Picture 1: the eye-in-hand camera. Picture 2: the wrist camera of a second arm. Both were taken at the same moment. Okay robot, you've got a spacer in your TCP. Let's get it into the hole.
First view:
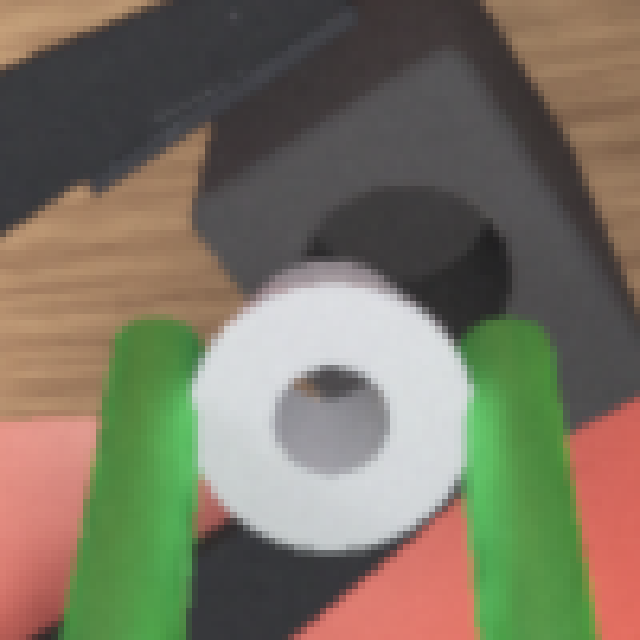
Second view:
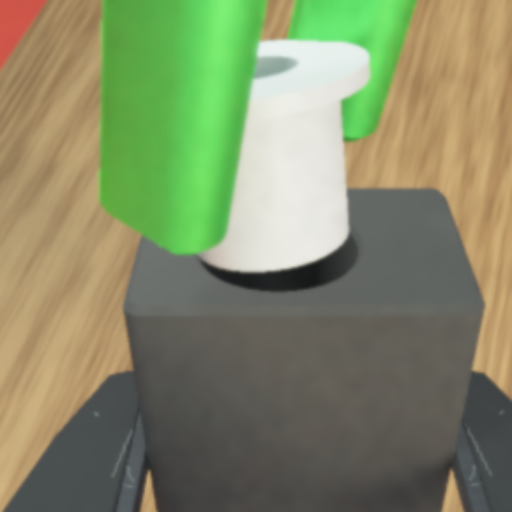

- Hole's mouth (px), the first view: (407, 284)
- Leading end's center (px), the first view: (328, 350)
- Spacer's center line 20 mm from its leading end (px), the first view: (331, 419)
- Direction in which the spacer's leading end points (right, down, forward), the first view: [-0.01, -0.31, 0.95]
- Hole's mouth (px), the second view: (278, 244)
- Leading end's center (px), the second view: (271, 234)
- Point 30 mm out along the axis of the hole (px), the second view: (278, 24)
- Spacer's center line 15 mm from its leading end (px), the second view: (256, 117)
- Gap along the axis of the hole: 7 mm
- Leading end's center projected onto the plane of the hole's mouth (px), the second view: (271, 281)
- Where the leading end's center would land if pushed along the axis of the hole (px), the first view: (328, 321)
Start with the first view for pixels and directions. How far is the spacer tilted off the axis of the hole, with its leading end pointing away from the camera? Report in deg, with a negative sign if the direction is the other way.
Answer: 8.2
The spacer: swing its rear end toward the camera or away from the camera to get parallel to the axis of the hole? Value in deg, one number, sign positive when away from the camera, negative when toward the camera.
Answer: 8.2
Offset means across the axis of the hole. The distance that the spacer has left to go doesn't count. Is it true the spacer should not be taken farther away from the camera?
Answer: Yes
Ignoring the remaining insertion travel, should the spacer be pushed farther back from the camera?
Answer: No.
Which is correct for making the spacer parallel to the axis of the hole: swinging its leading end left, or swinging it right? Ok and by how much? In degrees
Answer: Right, 1.5°
